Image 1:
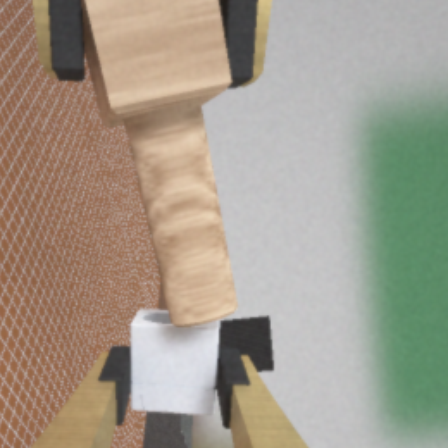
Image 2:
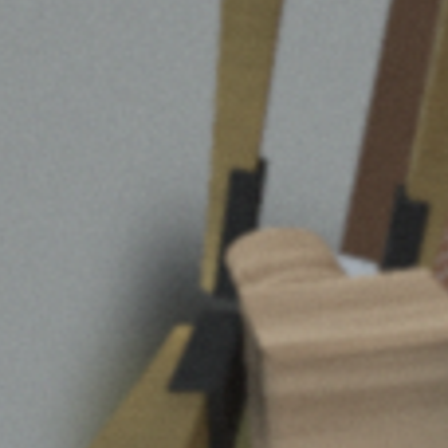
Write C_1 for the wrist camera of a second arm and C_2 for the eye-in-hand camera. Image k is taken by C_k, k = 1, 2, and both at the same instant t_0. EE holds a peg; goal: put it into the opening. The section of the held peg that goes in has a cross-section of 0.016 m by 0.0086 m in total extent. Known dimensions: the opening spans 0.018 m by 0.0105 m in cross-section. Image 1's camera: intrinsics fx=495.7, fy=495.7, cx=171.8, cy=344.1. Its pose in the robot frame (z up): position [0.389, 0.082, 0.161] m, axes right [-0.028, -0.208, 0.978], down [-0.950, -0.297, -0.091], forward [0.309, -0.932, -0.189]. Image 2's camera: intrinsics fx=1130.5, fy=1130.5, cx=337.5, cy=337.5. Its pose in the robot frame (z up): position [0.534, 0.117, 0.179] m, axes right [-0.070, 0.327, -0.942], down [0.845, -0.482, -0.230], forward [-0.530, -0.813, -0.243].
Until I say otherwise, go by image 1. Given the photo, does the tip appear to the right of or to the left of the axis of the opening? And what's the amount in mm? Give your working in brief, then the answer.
Tip at (205, 319), opening at (176, 317)
Gap along the axis ≈ 3.9 mm
Pushed straight in, it lands at (204, 335)
Its miss has a component of 28.7 px to the right
Scale that way ≈ 4.09 px/mm
Offset = 28.7 / 4.09 = 7.0 mm
So: Right, 7.0 mm
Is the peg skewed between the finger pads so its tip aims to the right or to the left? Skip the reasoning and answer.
Right
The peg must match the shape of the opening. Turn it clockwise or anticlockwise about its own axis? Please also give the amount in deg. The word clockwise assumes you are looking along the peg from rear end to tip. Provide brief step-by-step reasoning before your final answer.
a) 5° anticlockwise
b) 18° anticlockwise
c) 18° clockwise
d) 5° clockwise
Across its tip, its midline runs from (177, 326) to (233, 311)
Matched to the opening, that would run from (177, 324) to (234, 313)
So it's rolled about 18° anticlockwise
So: c
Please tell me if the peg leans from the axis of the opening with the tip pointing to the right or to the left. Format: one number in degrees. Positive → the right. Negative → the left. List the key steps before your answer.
Tip at (205, 319)
50 mm back along its center line: (155, 80)
If it were straight, that would be at (217, 73)
The difference has a component of 60.9 px to the left
At about 5.12 px/mm, that's 60.9 / 5.12 = 11.9 mm
Its rear end leans asin(11.9 / 50) = 14° that way, so its tip points to the right
So: 14
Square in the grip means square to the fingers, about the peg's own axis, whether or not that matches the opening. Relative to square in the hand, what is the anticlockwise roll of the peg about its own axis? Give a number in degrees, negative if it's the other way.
3
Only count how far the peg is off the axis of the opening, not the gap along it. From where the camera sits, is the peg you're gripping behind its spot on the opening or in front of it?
In front
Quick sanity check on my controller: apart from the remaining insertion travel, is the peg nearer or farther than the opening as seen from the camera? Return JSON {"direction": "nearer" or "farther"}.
{"direction": "nearer"}
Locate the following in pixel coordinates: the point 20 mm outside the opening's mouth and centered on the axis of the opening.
(178, 239)
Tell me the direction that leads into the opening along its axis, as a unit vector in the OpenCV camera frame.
[-0.02, 0.94, 0.34]
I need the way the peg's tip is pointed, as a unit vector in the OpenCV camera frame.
[0.22, 0.92, 0.33]
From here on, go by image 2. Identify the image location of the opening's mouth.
(305, 328)
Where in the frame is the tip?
(276, 251)
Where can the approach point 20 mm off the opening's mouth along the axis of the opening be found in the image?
(298, 373)
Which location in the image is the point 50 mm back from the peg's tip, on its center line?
(346, 381)
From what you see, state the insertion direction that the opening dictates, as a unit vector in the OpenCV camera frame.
[0.02, -0.34, 0.94]
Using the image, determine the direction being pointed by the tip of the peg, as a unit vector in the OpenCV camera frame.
[-0.21, -0.37, 0.90]
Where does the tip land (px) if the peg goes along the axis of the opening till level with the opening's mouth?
(278, 245)
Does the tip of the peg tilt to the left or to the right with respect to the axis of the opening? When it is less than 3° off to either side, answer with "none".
Left
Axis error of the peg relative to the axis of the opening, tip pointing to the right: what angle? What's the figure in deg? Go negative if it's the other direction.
-14
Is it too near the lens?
Yes
